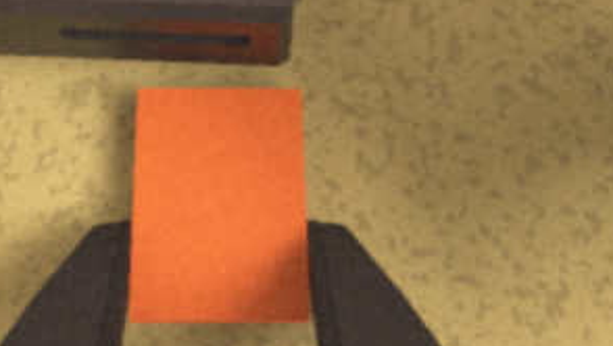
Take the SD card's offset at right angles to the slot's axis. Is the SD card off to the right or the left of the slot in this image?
The right
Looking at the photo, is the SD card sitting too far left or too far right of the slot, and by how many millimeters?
Too far right, 9.7 mm
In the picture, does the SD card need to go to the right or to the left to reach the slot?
It needs to go to the left.
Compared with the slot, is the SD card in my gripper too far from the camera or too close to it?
It's too far from the camera.
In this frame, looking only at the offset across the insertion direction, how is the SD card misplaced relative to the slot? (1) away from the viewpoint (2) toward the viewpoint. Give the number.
1
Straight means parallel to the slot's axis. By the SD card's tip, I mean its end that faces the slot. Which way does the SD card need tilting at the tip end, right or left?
Right
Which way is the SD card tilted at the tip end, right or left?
Left
